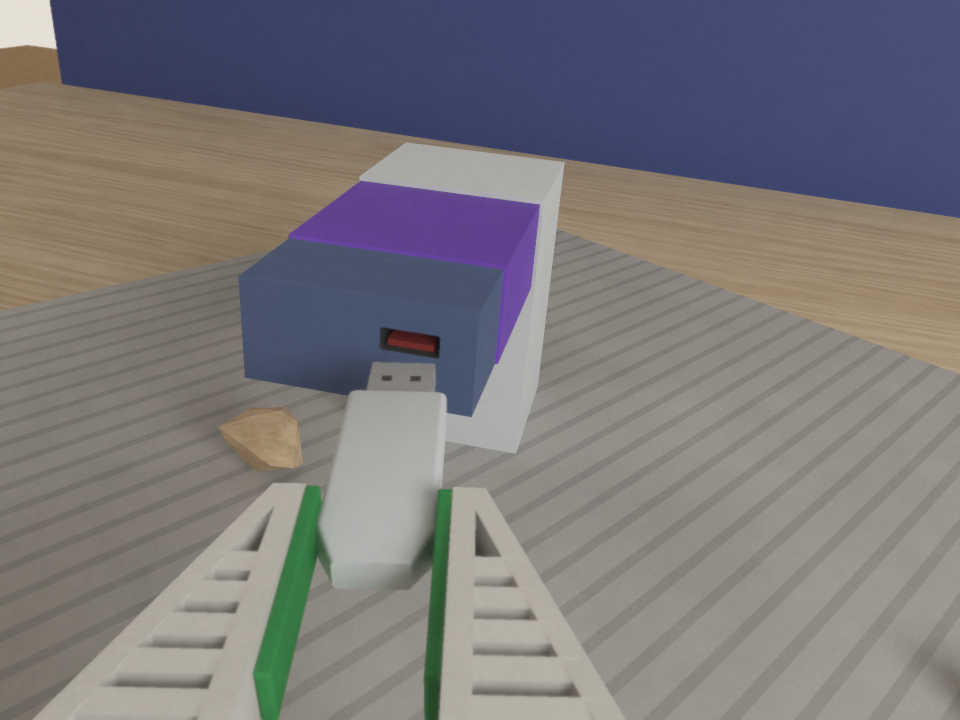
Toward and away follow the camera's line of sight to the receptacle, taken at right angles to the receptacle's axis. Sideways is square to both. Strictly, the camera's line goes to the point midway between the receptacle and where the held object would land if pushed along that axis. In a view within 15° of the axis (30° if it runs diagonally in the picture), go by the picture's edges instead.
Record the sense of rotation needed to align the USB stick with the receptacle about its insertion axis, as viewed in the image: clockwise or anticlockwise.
clockwise
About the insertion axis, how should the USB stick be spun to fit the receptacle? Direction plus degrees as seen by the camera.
CW 2°
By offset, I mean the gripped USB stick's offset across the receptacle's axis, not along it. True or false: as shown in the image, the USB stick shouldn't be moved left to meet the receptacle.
False
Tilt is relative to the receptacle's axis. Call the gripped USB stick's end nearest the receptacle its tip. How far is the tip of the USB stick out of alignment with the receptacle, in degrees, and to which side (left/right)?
13 degrees, left
